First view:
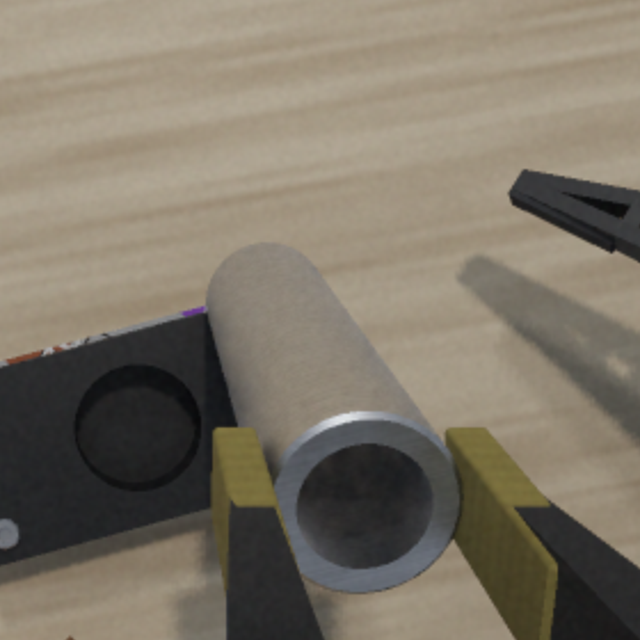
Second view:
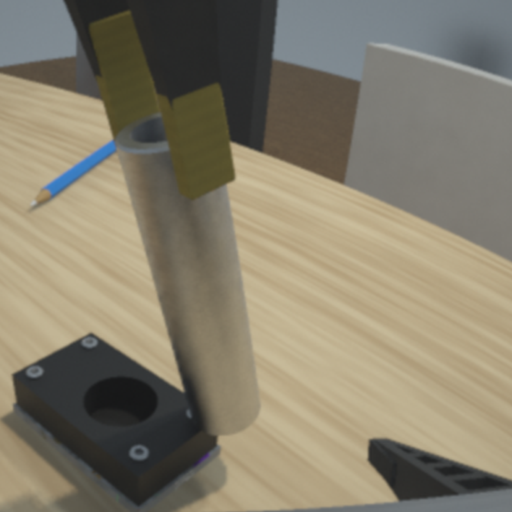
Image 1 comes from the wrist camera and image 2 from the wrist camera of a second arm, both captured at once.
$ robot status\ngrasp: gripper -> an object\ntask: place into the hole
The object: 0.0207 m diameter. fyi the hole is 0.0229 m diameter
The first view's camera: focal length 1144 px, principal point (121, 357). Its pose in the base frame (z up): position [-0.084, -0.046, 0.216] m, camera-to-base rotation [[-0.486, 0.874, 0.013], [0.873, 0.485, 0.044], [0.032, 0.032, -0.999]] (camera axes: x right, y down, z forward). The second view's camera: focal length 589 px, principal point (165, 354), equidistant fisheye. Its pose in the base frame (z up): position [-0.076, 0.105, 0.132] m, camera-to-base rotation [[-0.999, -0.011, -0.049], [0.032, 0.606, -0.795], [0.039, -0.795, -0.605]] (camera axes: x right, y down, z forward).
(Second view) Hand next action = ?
Tilt the object's tail end 14° to the right and 7° further from the camera, pivoting on its tip. Shift the object 31 mm to the left and 6 mm further from the camera. Then guide it straight in.
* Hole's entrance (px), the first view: (138, 428)
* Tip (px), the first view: (265, 300)
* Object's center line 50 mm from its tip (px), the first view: (310, 394)
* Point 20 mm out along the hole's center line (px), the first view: (143, 439)
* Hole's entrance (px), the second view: (120, 400)
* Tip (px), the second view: (225, 407)
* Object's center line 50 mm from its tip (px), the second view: (195, 268)
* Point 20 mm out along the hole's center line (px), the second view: (120, 347)
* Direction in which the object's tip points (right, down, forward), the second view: [0.21, 0.71, 0.68]
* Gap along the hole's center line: 5 mm
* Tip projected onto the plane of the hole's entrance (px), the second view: (223, 419)
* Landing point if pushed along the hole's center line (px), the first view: (261, 301)
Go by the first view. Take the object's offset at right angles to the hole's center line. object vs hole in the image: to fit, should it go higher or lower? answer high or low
low
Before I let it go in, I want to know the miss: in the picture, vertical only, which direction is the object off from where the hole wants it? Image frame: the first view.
Up
